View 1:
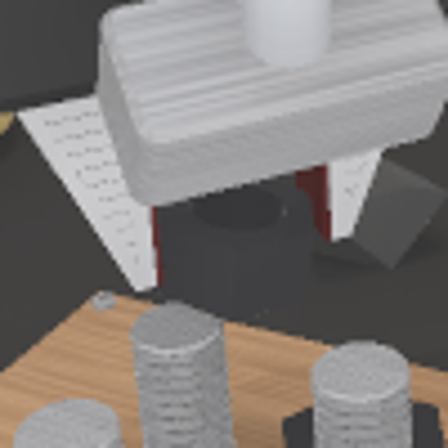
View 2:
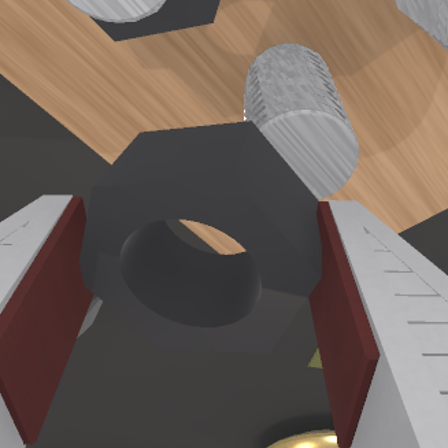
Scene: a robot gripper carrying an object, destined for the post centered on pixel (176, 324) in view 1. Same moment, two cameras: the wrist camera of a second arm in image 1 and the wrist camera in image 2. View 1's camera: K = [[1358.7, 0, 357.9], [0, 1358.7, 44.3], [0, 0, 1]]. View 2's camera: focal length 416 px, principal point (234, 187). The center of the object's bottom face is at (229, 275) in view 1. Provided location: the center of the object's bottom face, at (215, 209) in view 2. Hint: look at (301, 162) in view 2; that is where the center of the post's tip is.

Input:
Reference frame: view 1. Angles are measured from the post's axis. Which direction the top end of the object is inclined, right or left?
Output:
It is inclined to the right.
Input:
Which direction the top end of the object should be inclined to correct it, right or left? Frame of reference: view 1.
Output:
It should be inclined to the left.
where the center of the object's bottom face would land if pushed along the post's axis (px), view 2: (216, 197)
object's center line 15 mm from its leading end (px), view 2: (192, 268)
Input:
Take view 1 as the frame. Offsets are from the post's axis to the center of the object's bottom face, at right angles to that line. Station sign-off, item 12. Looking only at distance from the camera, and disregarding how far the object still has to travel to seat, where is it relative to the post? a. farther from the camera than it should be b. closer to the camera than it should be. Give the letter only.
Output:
a
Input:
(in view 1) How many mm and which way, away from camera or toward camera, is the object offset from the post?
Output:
11.4 mm away from the camera.
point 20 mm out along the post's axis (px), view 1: (167, 239)
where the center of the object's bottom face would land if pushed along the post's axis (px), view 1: (231, 289)
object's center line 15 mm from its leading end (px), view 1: (236, 214)
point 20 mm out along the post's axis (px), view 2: (317, 245)
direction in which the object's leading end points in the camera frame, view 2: [0.18, -0.53, 0.83]
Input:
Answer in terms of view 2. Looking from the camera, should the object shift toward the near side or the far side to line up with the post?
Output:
Near side
